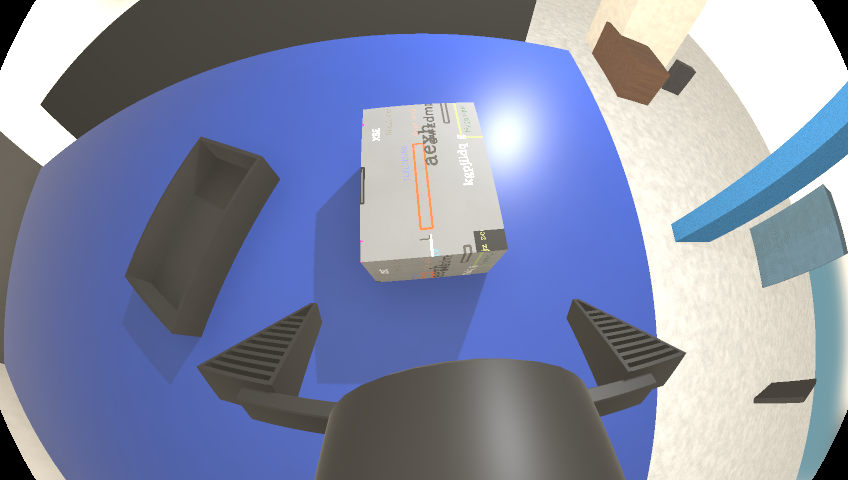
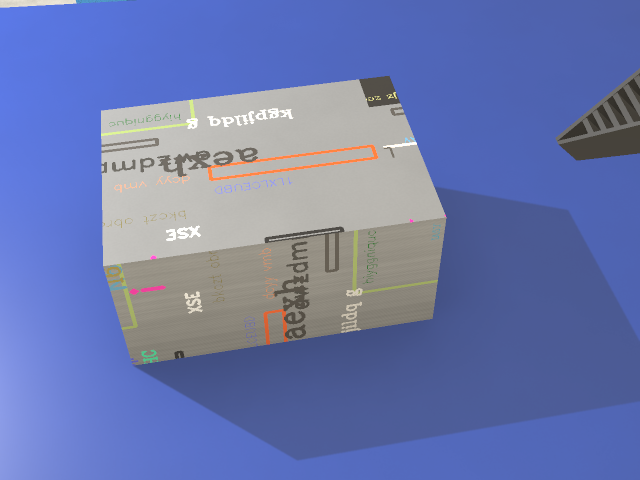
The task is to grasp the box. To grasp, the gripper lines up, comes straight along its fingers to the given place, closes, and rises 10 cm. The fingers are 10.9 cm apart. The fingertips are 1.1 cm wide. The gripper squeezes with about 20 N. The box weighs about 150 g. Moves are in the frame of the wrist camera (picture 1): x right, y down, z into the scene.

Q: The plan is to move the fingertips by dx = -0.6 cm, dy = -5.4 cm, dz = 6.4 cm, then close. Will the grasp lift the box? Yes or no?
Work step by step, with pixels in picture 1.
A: Open fingertips: [346, 203] and [515, 203]
Their height above the table: 5.3 cm
Way in: clear.
The fingers overlap it by 1.2 cm from their tips.
Width at the pads: 8.6 cm
Once gripped, the pads press on it about 5° from head-on.
Weight: about 150 g
Center of mass: [425, 189]
The pads can hold that.
Answer: Yes

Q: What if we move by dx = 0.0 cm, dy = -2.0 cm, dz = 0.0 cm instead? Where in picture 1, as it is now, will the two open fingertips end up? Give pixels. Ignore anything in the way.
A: [317, 265] and [571, 263]

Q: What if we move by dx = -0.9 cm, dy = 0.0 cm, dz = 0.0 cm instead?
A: [300, 311] and [551, 310]

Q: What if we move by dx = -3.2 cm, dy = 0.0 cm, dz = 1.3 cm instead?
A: [270, 302] and [494, 306]

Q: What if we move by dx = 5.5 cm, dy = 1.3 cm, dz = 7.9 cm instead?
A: [438, 304] and [580, 297]
